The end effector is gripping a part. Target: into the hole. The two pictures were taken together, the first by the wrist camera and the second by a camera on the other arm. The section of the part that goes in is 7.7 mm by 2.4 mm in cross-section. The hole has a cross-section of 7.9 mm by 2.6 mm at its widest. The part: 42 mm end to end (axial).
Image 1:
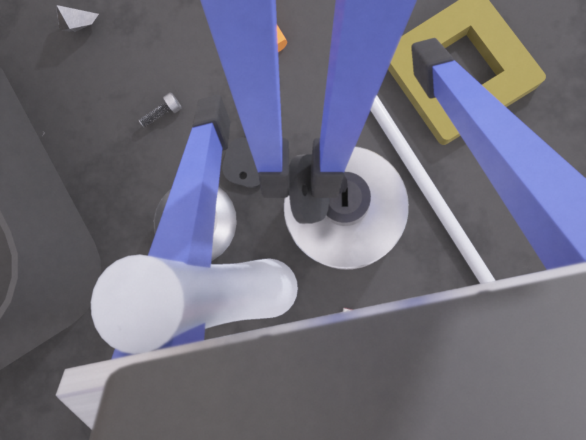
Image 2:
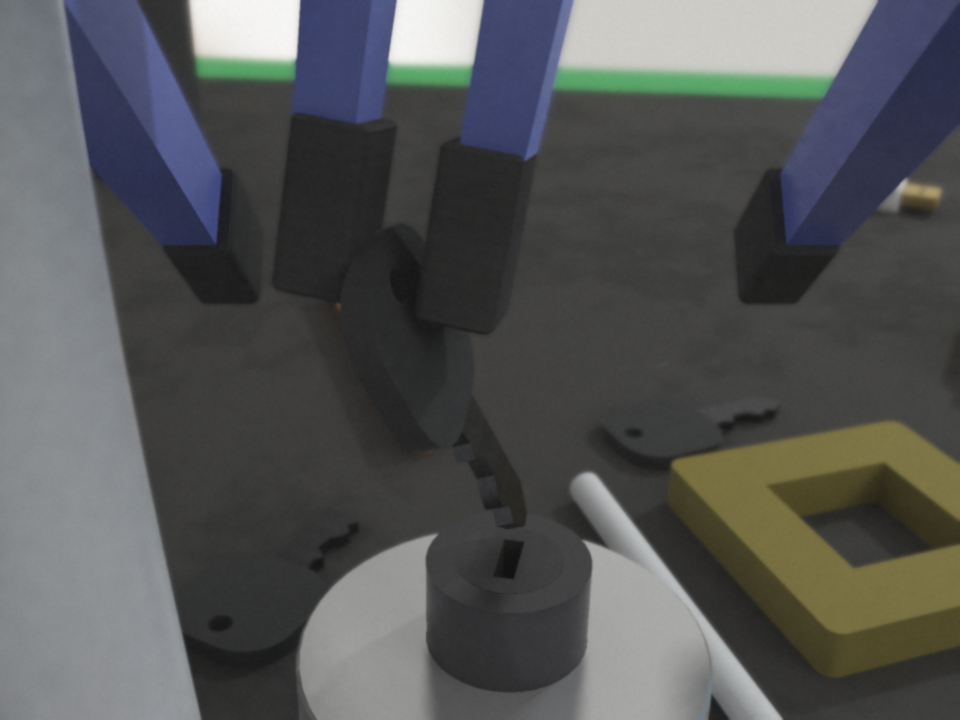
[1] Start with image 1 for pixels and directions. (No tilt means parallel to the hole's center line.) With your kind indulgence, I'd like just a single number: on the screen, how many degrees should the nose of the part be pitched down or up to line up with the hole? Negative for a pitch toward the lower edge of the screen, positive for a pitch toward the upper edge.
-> -13°

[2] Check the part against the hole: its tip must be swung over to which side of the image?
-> Left

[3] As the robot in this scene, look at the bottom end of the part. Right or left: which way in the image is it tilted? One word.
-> right

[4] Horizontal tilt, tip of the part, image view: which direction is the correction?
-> Left

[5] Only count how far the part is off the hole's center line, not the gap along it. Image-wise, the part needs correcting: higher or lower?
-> Lower

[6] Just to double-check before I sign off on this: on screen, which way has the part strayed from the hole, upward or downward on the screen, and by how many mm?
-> Upward, 5.1 mm
